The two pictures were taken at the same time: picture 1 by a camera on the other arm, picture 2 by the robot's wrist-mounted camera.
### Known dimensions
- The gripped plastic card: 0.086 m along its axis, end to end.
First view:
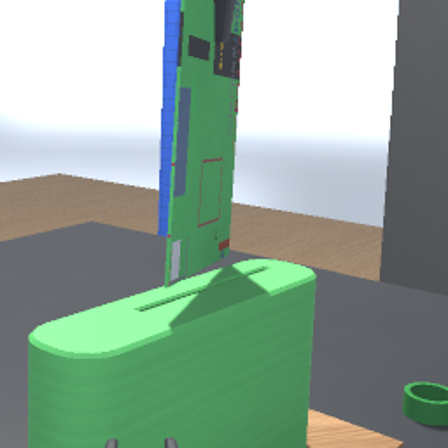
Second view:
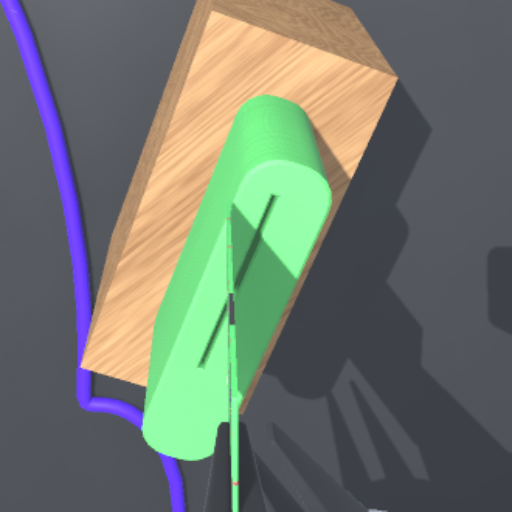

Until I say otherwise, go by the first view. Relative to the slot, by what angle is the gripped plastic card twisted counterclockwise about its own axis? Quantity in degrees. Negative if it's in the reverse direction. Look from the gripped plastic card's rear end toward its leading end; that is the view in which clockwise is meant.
+21

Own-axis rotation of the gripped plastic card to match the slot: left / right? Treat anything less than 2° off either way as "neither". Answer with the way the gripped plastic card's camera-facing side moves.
left

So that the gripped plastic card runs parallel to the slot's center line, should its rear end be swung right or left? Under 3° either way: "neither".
neither

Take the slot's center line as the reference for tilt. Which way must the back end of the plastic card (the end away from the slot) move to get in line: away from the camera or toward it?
Toward it
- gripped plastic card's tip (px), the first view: x=200, y=269
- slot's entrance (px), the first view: x=208, y=286
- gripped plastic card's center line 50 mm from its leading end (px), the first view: x=211, y=77
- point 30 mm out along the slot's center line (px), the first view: x=213, y=173
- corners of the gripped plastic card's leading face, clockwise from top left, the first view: x=166, y=286, x=224, y=255, x=227, y=256, x=169, y=287
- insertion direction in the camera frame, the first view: [-0.02, 0.99, 0.15]
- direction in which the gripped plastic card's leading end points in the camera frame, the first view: [-0.06, 1.00, 0.06]
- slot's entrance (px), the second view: x=236, y=286
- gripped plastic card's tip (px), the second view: x=228, y=300
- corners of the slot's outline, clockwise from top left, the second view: x=271, y=197, x=277, y=200, x=205, y=368, x=199, y=366
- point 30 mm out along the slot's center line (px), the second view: x=240, y=356
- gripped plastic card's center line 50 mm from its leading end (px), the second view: x=231, y=415
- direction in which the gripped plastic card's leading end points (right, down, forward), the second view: [-0.02, -0.28, 0.96]
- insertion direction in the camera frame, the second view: [-0.02, -0.36, 0.93]
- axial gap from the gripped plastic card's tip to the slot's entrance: 4.5 mm
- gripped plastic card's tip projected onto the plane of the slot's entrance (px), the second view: x=228, y=290
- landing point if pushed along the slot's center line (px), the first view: x=199, y=286

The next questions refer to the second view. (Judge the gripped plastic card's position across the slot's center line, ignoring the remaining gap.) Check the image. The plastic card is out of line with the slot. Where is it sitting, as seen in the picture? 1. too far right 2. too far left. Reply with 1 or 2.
2

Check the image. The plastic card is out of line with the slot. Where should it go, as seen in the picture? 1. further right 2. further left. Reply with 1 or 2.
1
